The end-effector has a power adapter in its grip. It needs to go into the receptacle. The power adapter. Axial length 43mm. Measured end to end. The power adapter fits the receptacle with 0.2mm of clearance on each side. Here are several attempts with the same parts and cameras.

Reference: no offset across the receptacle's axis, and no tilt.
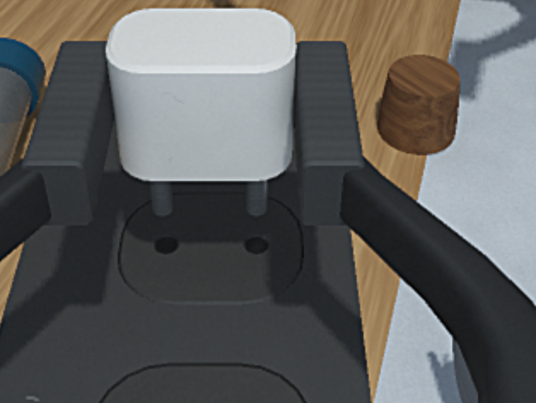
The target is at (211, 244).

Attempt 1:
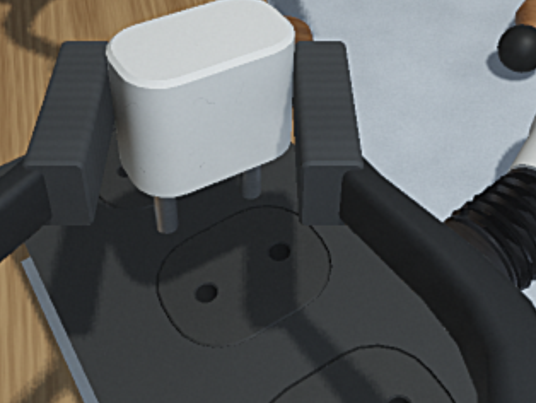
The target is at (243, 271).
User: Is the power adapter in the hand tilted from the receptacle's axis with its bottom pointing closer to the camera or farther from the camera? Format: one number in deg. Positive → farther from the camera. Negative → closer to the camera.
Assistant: -3.9
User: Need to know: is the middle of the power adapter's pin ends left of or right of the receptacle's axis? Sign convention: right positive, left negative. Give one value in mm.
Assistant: -4

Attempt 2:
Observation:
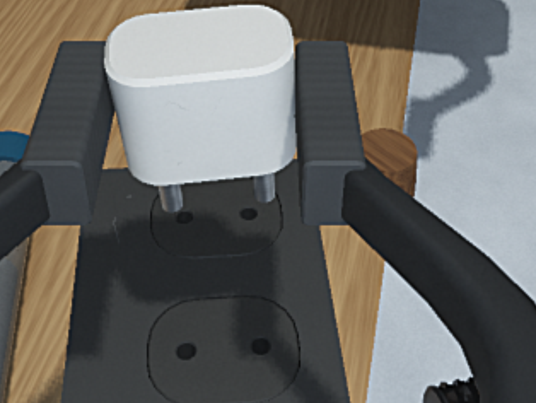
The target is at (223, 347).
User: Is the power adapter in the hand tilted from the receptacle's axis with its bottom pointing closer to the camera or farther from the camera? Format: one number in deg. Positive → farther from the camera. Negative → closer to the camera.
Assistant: 1.8
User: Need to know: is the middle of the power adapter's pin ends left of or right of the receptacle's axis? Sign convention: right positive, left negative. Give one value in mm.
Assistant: 0

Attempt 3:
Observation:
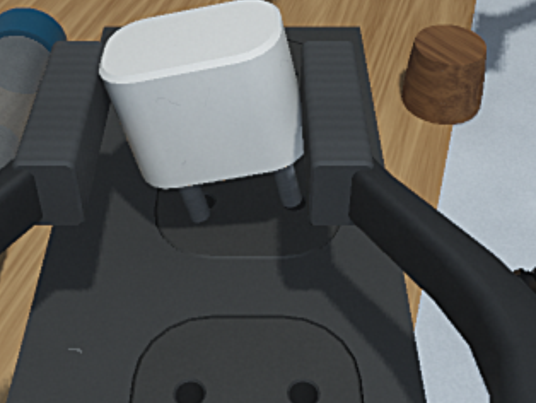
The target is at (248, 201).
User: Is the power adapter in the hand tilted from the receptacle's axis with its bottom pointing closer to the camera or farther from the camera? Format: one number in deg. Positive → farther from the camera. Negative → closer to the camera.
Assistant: -1.6
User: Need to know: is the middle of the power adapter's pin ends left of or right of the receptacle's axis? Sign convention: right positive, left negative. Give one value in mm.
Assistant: -1

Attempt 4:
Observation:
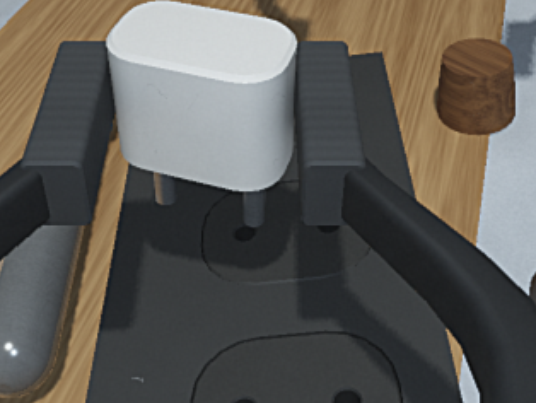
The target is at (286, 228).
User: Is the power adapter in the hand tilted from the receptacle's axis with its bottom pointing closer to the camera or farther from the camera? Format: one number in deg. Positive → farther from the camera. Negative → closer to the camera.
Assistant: 3.0
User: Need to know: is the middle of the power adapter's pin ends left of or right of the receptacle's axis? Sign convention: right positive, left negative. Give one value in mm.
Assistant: -15

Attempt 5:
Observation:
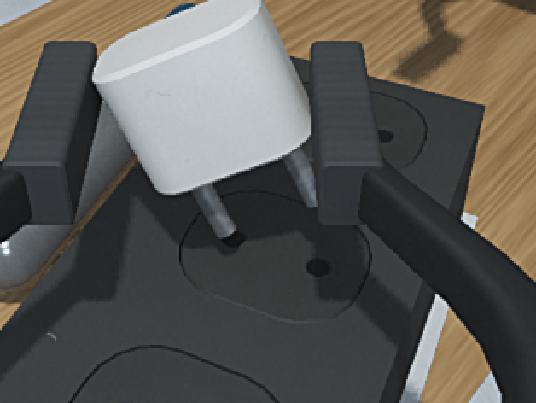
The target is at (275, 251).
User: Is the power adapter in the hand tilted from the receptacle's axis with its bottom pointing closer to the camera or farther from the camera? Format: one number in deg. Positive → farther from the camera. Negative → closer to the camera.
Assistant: -11.0
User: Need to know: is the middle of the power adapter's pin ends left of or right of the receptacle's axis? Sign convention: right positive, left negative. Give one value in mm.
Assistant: -1

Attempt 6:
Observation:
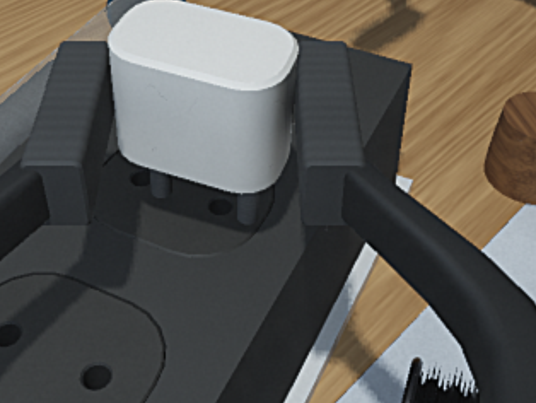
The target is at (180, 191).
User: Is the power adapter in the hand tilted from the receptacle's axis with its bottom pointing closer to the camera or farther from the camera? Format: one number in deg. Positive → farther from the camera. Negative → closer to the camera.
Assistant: 3.1
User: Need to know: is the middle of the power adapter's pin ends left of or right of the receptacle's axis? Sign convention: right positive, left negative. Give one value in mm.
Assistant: 5

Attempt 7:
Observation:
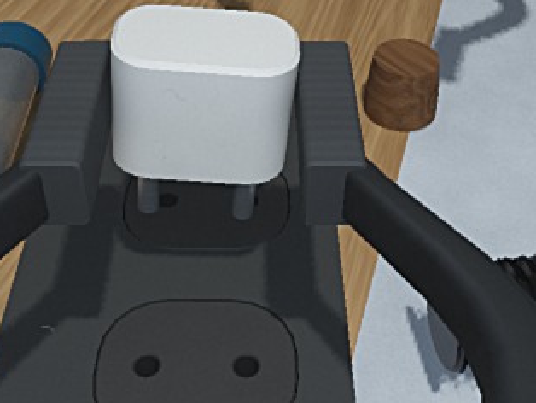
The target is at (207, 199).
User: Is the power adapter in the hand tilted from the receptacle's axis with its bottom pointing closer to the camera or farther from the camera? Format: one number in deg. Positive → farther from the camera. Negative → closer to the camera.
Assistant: 0.0
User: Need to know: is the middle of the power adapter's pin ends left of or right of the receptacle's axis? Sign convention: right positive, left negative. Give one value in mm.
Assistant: -3
